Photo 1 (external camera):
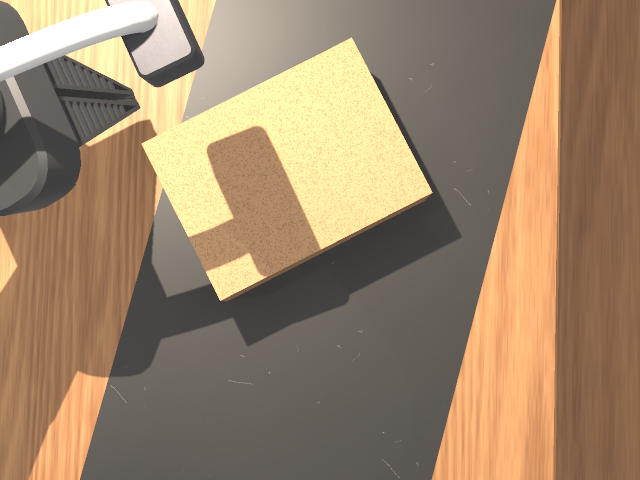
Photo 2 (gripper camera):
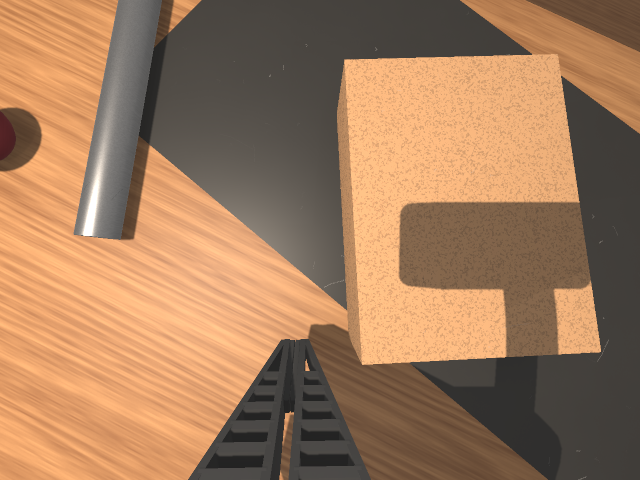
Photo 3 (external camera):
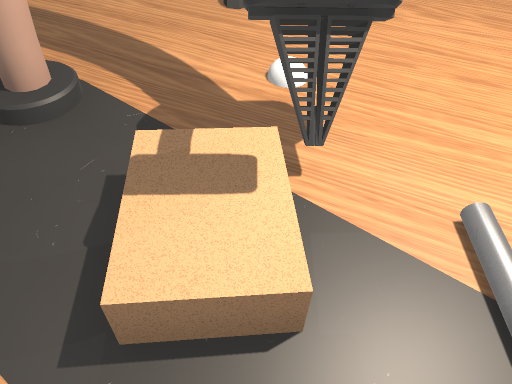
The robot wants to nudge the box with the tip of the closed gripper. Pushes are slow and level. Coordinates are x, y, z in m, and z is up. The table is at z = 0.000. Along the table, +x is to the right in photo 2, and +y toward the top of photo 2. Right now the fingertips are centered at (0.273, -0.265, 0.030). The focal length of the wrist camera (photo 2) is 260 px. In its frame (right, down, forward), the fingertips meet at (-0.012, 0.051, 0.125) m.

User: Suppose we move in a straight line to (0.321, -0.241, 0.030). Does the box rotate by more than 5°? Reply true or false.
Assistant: true

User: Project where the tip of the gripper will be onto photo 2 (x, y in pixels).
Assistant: (394, 296)
